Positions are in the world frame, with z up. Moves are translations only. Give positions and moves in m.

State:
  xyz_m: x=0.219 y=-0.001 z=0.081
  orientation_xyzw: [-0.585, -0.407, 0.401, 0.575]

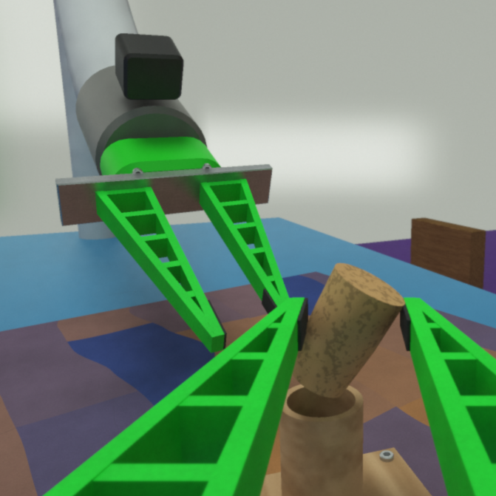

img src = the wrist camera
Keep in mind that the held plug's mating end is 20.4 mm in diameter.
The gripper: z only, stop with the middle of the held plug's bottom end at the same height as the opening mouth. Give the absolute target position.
x=0.219 y=-0.001 z=0.069

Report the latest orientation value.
[-0.585, -0.407, 0.401, 0.575]
